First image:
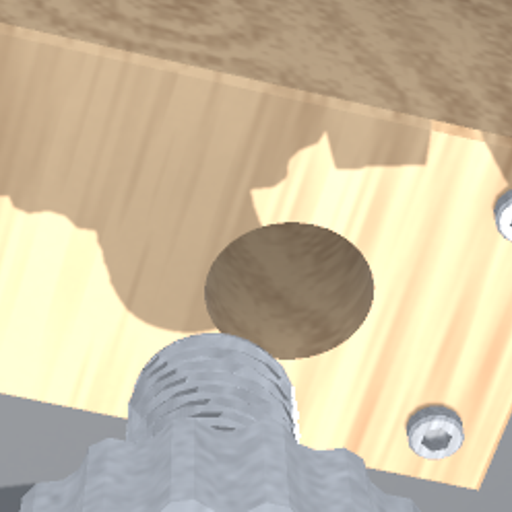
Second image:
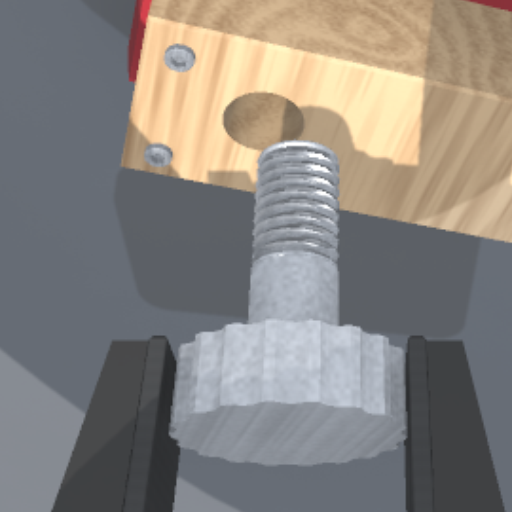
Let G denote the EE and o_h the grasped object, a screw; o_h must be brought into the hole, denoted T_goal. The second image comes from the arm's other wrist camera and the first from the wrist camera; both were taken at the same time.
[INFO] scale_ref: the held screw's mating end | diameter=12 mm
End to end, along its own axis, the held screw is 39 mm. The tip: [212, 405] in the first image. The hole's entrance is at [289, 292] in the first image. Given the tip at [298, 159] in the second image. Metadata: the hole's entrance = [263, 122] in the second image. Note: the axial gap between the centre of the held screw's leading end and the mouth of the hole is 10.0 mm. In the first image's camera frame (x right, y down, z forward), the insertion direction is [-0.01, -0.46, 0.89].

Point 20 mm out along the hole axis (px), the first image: [305, 475]
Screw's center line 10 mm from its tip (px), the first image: [213, 475]
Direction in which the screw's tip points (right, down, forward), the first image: [0.01, -0.25, 0.97]
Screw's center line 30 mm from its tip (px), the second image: [291, 365]
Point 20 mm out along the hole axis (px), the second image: [252, 223]
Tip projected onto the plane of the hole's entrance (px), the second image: [301, 112]
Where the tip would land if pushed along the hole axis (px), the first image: [209, 318]
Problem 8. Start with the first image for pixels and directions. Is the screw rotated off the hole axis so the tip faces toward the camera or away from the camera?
Away
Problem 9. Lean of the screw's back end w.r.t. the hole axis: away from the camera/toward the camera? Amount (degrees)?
Toward, 13°
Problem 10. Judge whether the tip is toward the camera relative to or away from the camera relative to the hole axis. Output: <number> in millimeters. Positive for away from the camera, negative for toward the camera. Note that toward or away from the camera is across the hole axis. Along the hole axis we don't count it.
+2.0
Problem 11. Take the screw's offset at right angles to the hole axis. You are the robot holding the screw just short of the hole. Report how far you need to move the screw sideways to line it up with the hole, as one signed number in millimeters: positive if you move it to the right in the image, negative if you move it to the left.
+6.0 mm
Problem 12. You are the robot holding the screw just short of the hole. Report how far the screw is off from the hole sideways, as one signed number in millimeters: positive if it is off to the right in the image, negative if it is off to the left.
-6.0 mm
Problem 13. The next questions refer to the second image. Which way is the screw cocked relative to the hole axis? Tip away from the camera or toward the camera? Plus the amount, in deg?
Toward, 13°
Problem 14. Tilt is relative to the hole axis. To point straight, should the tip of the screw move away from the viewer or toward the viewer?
away
